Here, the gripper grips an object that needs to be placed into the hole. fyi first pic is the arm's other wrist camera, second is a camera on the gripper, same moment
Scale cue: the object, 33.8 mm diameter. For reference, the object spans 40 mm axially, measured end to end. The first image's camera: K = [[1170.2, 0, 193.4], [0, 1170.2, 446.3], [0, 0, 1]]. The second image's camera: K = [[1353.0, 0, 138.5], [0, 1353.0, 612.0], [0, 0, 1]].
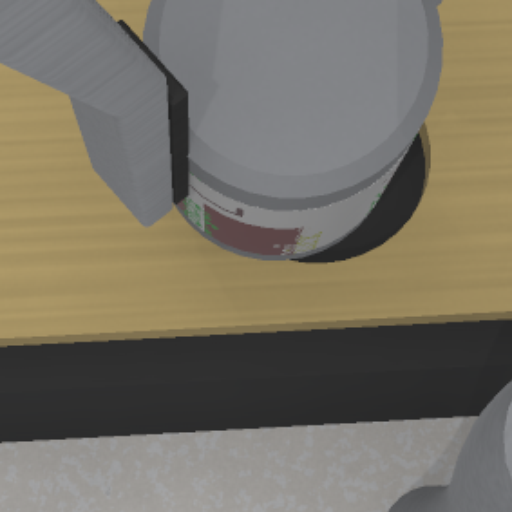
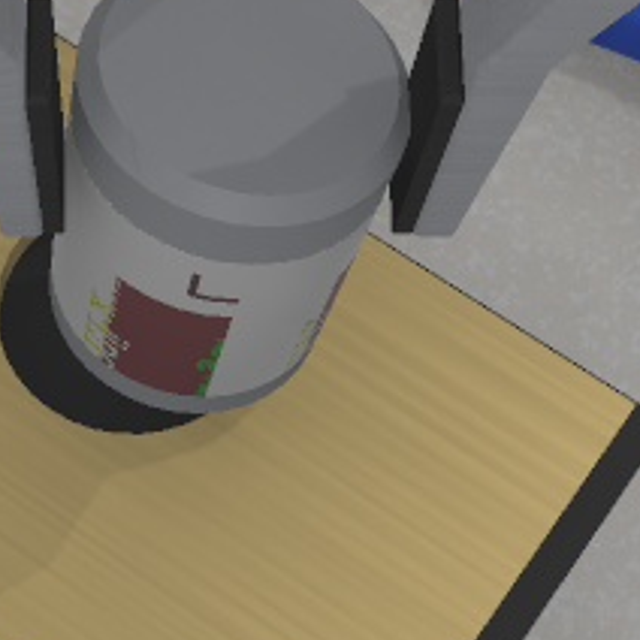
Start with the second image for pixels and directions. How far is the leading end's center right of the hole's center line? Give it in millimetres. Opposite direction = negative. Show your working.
Leading end at [183, 300], hole at [132, 306]
Gap along the axis ≈ 6.0 mm
Pushed straight in, it lands at [182, 323]
Its miss has a component of 50.6 px right
Scale that way ≈ 7.74 px/mm
Offset = 50.6 / 7.74 = 6.5 mm
Final answer: 6.5
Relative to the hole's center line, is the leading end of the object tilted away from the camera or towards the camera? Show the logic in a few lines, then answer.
Leading end at [183, 300]
30 mm back along its center line: [230, 139]
If it were straight, that would be at [193, 163]
The difference has a component of 28.1 px away from the camera
At about 8.53 px/mm, that's 28.1 / 8.53 = 3.3 mm
Its top leans asin(3.3 / 30) = 6° that way, so its leading end points towards the camera
Final answer: towards
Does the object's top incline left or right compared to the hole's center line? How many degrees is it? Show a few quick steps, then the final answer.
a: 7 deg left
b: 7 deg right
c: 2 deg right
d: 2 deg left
Leading end at [183, 300]
30 mm back along its center line: [230, 139]
If it were straight, that would be at [193, 163]
The difference has a component of 37.0 px right
At about 9.65 px/mm, that's 37.0 / 9.65 = 3.8 mm
Its top leans asin(3.8 / 30) = 7° that way, so its leading end points left
Final answer: b
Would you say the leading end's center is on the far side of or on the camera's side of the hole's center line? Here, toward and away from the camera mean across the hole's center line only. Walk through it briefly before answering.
The second image: leading end at [183, 300], hole at [132, 306]
The first image: leading end at [274, 147], hole at [313, 151]
Let g be the gap along the axis, d the offset away from the second image's camera, and s the offset to the right in the second image
s ≈ 6.5 mm
In the second image it looks 0.6 mm out along the axis: 0.46 g + 0.89 d - 0.04 s = 0.6
In the first image it looks -0.8 mm out along the axis: 0.44 g - 0.54 d - 0.71 s = -0.8
Solving: g = 6.0 mm, d = -2.2 mm
Final answer: camera's side
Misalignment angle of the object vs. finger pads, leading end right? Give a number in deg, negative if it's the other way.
-8
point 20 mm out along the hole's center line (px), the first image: [331, 85]
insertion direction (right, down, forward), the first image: [-0.02, 0.20, 0.98]
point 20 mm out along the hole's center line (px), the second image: [131, 224]
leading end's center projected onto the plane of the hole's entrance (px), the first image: [270, 165]
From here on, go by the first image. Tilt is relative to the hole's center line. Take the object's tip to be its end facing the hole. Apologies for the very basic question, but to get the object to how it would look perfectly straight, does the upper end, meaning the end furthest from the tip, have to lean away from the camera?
Yes
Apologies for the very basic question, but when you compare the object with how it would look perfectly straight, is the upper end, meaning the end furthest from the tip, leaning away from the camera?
No
